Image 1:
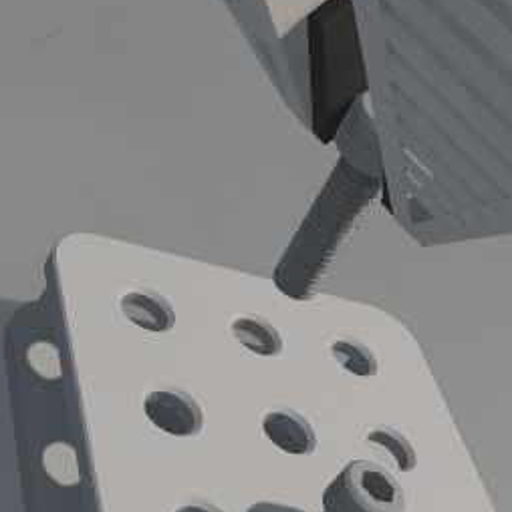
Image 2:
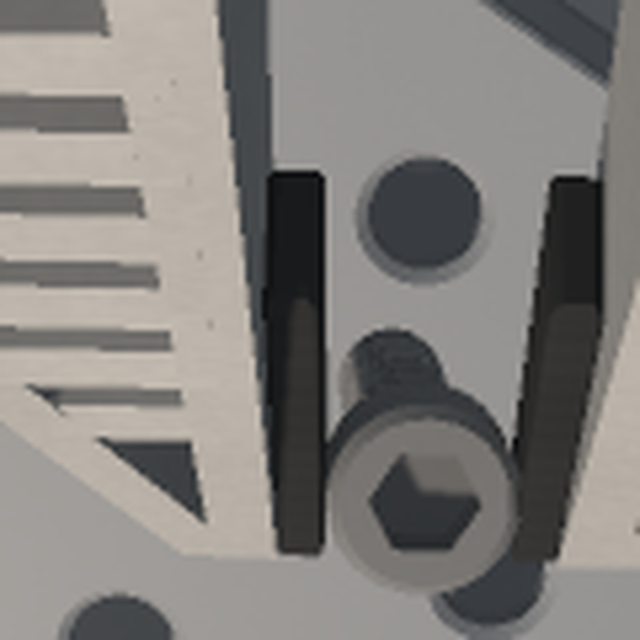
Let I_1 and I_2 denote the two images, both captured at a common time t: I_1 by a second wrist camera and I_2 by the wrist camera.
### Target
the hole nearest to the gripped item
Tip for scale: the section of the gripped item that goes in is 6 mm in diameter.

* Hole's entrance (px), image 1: [172, 408]
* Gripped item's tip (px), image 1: [293, 284]
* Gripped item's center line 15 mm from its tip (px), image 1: [347, 195]
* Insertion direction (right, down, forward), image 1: [-0.53, 0.69, 0.49]
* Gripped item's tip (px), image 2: [390, 378]
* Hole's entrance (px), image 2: [425, 217]
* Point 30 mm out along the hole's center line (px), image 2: [439, 382]
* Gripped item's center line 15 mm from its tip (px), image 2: [407, 442]
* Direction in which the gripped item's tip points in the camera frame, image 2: [-0.02, -0.35, 0.94]
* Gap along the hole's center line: 26.7 mm
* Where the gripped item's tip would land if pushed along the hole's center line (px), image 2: [384, 232]
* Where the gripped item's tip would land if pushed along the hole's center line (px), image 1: [189, 421]
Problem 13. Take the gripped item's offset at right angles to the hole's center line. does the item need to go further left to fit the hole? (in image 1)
yes
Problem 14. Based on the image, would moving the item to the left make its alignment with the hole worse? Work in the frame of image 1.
No
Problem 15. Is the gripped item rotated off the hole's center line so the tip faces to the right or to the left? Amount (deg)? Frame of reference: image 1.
5.0 deg right
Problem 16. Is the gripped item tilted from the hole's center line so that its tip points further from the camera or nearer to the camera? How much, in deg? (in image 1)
7.1 deg further
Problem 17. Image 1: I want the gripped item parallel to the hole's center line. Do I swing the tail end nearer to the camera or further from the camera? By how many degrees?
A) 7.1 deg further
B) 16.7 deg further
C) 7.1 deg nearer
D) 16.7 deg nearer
A
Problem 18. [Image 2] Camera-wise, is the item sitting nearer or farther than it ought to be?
farther
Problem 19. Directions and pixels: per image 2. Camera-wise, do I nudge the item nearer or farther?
nearer
